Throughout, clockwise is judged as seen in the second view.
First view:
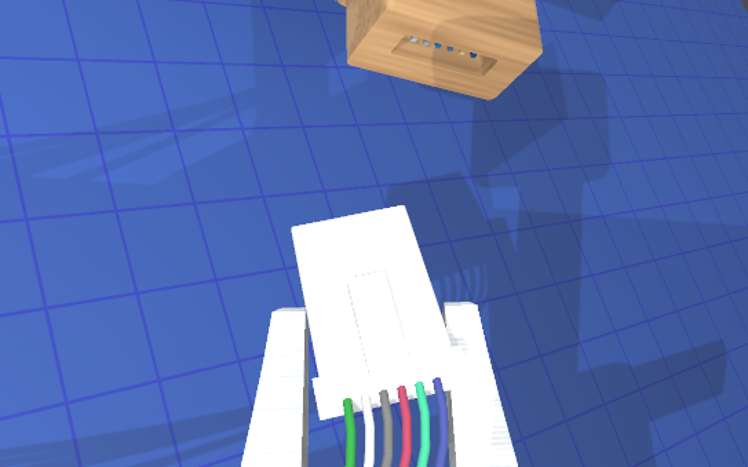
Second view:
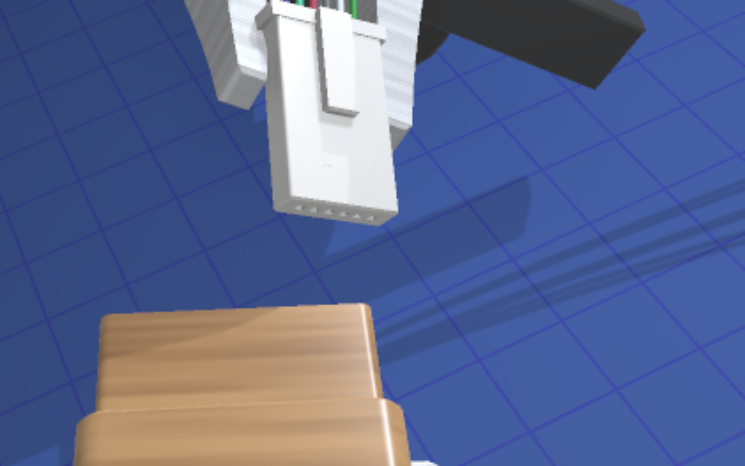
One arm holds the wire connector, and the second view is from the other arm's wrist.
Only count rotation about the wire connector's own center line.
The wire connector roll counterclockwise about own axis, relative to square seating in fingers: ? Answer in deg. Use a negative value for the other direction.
-3.0
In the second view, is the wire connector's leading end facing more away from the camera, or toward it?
Toward
